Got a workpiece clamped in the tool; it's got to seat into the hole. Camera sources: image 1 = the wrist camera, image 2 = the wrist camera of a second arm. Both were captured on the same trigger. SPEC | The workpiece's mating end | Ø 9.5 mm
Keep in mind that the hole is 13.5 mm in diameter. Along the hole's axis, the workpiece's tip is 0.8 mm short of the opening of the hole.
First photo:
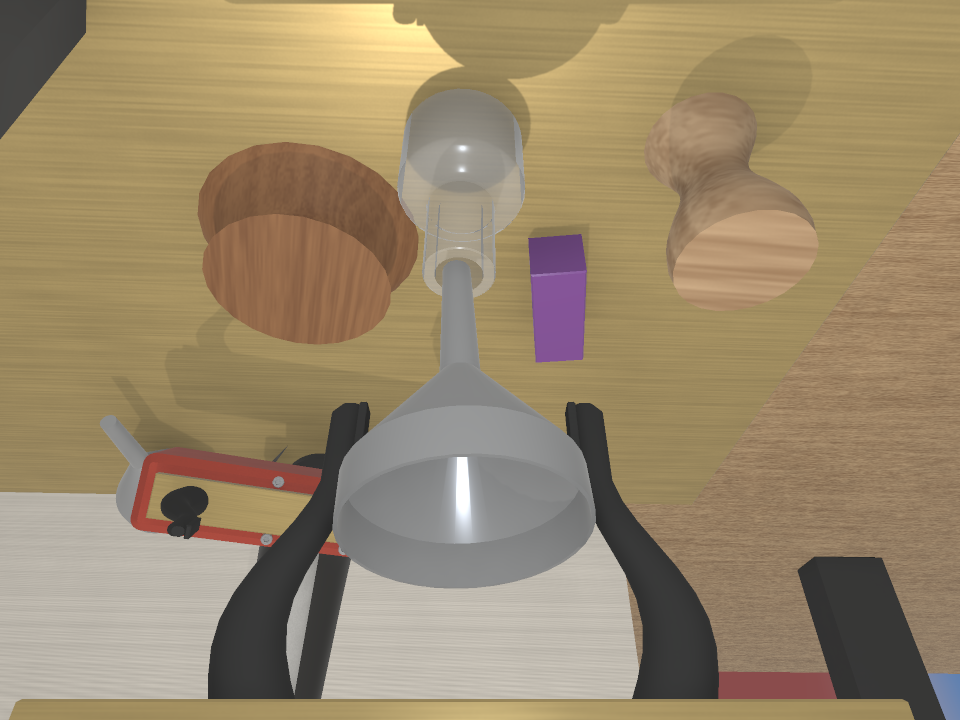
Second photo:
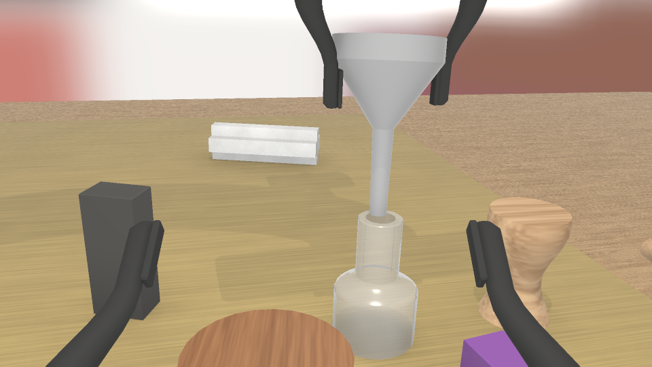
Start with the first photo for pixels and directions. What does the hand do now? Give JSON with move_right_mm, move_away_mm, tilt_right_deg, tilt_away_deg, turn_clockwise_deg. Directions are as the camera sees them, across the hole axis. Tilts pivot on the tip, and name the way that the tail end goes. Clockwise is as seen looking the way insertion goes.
{"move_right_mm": 0.7, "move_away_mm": 2.2, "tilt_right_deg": -2, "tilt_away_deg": 7, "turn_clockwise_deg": 0}

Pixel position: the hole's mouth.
[458, 275]

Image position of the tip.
[456, 271]

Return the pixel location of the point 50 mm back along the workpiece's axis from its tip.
[461, 413]

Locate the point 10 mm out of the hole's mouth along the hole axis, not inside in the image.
[458, 302]

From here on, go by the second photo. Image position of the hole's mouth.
[380, 217]

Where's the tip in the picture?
[377, 214]

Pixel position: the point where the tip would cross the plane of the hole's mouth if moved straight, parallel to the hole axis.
[377, 215]

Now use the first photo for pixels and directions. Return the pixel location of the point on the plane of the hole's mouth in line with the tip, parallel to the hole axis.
[456, 269]

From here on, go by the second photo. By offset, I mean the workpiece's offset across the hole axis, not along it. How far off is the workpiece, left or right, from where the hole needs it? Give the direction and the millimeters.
1.4 mm left

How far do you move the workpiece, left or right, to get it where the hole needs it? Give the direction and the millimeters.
1.4 mm right
